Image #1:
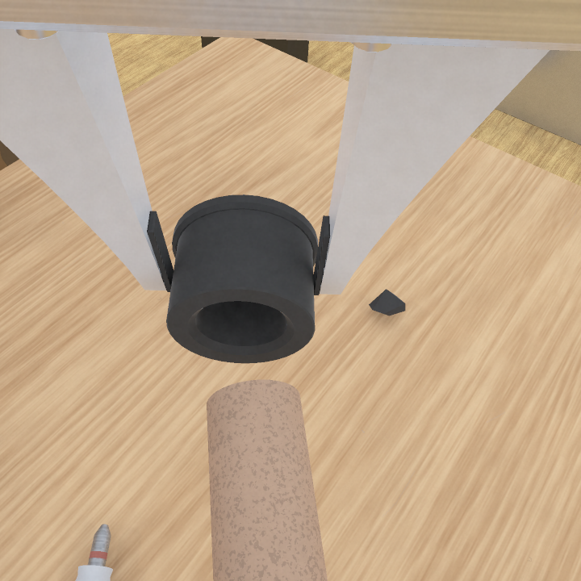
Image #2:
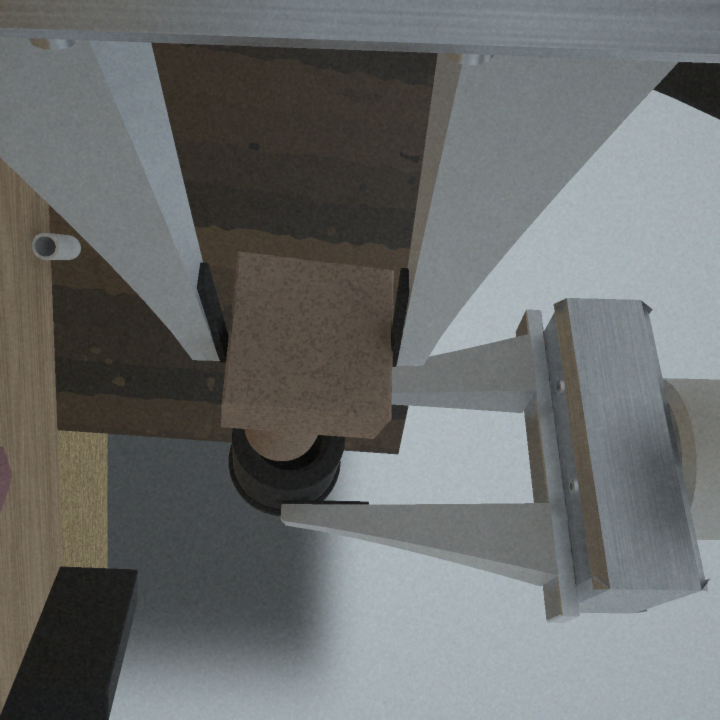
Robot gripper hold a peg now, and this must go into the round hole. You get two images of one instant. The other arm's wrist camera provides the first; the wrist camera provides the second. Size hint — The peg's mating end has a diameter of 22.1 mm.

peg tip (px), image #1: (253, 402)
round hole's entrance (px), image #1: (241, 330)
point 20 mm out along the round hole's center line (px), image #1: (236, 406)
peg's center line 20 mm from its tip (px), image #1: (261, 487)
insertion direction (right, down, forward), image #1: [0.00, -0.82, 0.57]
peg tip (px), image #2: (281, 424)
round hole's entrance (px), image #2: (289, 434)
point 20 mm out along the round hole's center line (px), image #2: (293, 410)
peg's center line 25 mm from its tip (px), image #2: (289, 401)
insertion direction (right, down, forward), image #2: [-0.15, 0.45, 0.88]
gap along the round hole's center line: 17.6 mm
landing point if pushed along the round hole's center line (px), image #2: (278, 444)
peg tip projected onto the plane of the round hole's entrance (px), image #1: (256, 337)

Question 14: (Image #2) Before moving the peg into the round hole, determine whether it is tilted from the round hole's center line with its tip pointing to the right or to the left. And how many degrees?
3 degrees left

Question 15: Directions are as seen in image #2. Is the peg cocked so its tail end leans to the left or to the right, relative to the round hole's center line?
right

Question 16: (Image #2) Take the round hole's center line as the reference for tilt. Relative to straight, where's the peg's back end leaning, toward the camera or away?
It's leaning toward the camera.

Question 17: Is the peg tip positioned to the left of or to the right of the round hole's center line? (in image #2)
left

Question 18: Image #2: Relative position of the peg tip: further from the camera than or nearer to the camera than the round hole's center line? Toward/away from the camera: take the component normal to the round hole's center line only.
nearer

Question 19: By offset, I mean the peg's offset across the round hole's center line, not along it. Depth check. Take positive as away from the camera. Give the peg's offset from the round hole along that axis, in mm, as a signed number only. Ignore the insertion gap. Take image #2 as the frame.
-4.0
